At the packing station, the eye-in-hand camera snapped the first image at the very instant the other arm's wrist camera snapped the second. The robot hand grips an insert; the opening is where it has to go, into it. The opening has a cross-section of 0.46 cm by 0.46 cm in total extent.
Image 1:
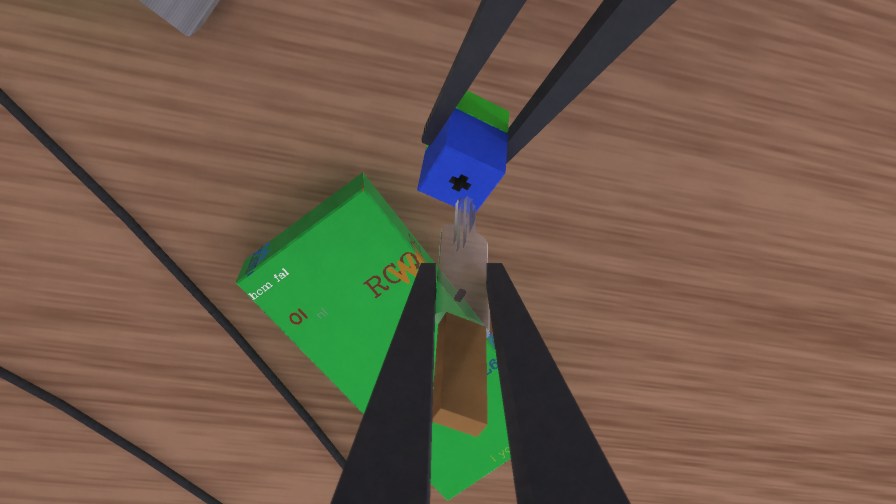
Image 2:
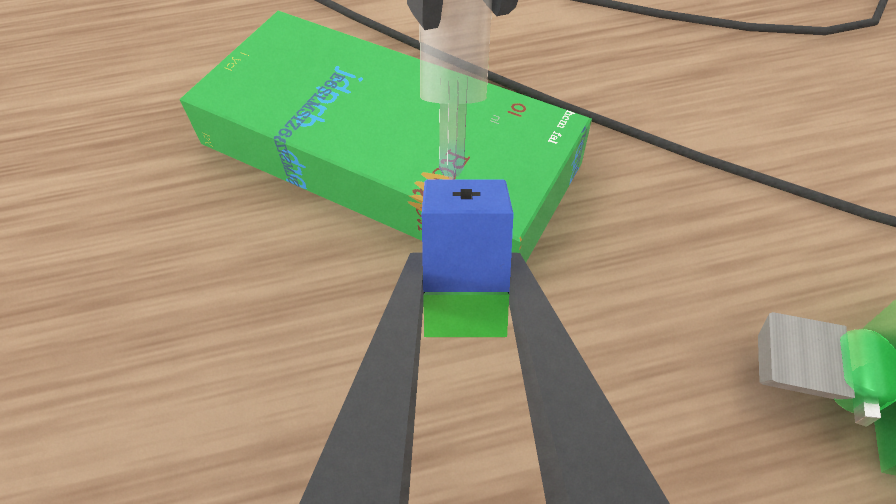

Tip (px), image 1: (465, 201)
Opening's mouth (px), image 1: (460, 183)
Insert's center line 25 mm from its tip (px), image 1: (463, 272)
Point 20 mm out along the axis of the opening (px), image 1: (450, 249)
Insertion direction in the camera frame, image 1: [0.10, -0.72, 0.69]
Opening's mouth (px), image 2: (466, 193)
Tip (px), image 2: (451, 175)
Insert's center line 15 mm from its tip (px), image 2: (453, 88)
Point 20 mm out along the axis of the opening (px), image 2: (468, 70)
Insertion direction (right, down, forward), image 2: [0.00, 0.89, 0.45]
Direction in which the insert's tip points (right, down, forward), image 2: [-0.02, 0.79, 0.61]
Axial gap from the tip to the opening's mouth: 0.27 cm
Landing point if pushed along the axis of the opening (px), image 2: (451, 190)
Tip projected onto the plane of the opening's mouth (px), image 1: (466, 192)

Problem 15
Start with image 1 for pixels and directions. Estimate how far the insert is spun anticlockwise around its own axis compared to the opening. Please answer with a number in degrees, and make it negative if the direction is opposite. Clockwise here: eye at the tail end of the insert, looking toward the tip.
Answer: 2

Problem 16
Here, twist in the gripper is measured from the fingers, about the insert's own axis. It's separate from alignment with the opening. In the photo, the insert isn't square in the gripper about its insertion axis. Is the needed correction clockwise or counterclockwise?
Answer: Counterclockwise

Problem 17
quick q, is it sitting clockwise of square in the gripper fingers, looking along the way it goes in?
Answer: yes

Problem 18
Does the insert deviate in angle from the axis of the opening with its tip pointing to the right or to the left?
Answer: Left

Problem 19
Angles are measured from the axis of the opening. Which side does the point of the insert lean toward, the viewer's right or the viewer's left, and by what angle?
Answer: The viewer's left, 3°

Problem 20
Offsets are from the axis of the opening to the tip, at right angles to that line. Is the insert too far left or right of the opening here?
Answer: right

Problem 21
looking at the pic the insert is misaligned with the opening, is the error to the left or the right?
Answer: to the right

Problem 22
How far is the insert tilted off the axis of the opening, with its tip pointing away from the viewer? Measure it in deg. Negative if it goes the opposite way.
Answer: 10

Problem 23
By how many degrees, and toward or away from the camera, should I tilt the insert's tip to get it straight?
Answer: 10 degrees, toward the camera.

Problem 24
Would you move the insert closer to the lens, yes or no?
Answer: Yes

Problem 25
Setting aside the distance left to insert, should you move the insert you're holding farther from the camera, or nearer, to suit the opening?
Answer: Nearer
